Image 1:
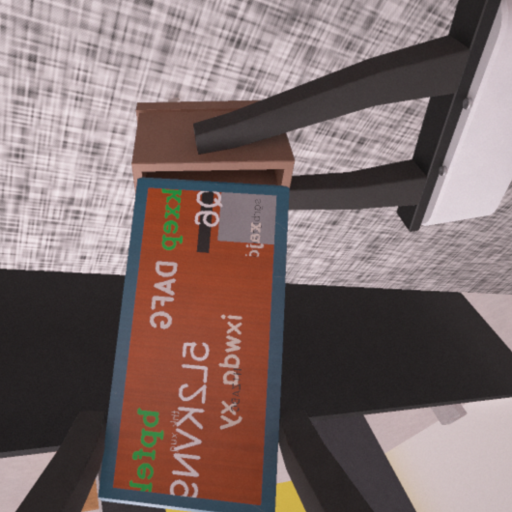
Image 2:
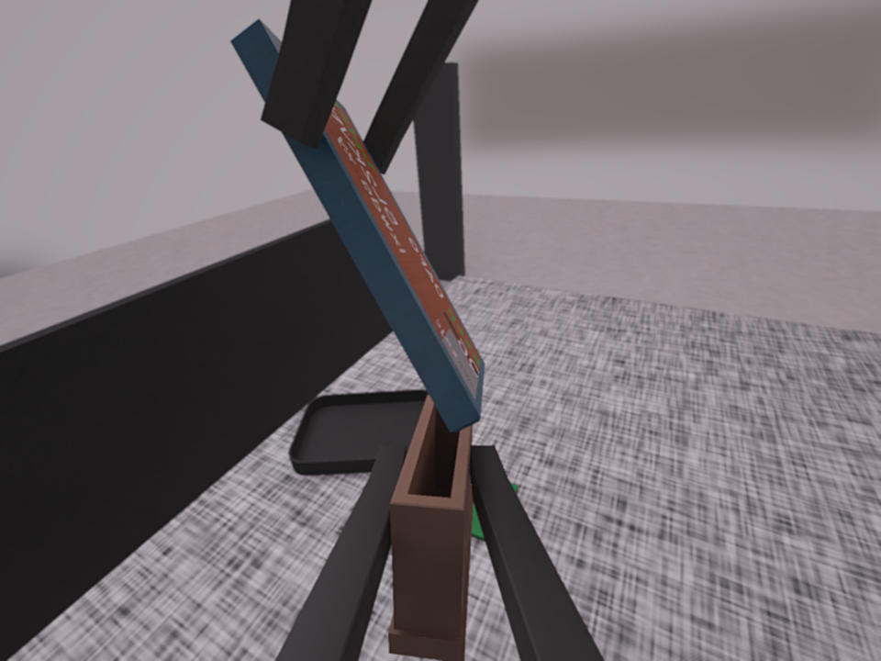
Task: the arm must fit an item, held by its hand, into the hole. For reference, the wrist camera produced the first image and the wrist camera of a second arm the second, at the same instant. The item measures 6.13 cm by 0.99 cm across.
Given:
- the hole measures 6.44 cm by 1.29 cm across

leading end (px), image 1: [212, 185]
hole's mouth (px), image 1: [212, 182]
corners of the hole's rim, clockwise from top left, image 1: [141, 171], [284, 168], [280, 192], [144, 194]
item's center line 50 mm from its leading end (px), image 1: [202, 304]
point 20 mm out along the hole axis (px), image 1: [214, 209]
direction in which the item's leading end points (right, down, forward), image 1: [0.09, -0.97, 0.21]
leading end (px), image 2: [472, 394]
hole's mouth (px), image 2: [441, 437]
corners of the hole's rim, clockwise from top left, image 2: [435, 398], [464, 400], [450, 498], [407, 494]
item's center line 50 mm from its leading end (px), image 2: [404, 270]
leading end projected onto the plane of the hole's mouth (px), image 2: [471, 438]
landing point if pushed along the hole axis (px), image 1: [210, 161]

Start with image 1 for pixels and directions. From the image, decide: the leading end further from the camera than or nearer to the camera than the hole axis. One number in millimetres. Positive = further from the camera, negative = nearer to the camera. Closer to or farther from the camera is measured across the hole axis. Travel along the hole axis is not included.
-11

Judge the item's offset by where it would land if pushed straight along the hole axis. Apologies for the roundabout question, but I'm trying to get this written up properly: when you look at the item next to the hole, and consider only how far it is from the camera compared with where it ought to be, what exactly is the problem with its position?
It's too close to the camera

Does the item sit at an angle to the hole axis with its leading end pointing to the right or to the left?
right

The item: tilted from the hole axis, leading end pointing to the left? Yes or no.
no

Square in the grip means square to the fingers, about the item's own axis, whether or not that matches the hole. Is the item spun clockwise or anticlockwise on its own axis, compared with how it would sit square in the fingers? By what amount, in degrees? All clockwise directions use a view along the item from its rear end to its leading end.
anticlockwise, 3 deg

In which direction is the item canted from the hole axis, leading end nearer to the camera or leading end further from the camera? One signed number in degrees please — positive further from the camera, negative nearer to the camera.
-30

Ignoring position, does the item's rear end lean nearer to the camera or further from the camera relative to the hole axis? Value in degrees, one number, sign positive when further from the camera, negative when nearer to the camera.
30

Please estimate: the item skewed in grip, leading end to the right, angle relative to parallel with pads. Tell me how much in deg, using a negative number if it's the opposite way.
6
